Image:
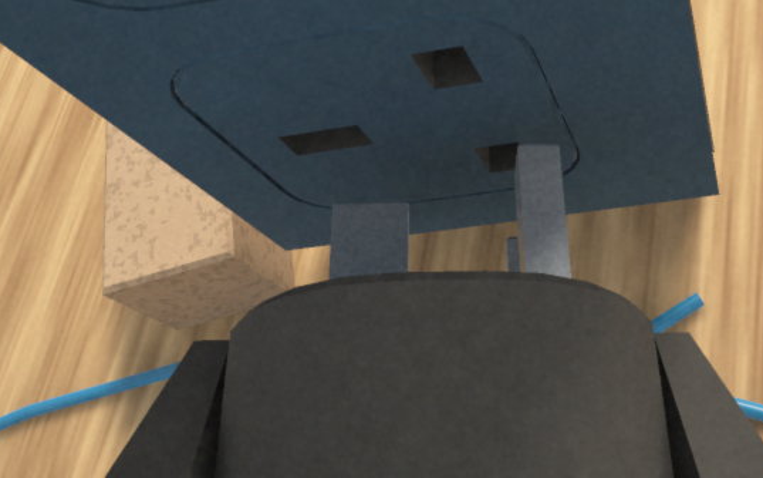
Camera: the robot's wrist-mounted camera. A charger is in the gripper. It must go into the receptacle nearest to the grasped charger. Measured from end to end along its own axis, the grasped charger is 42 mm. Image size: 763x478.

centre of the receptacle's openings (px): [391, 130]
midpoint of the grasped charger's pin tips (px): [441, 206]
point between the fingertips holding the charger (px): [443, 380]
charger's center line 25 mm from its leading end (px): [444, 450]
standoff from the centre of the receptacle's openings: 6.3 mm
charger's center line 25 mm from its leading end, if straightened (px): [446, 453]
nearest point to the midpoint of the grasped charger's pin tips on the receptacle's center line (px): [391, 186]
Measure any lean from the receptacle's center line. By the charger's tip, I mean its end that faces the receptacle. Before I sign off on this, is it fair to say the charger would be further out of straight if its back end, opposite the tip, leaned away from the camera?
No
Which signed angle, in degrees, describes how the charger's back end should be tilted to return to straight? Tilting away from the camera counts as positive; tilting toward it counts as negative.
+4°
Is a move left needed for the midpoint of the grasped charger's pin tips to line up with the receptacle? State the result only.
yes
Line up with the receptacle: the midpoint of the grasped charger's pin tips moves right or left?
left
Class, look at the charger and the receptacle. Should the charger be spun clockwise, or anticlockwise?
anticlockwise
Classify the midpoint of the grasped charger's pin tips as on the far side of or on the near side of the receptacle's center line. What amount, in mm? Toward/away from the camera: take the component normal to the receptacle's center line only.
far side, 5.9 mm
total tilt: 4°
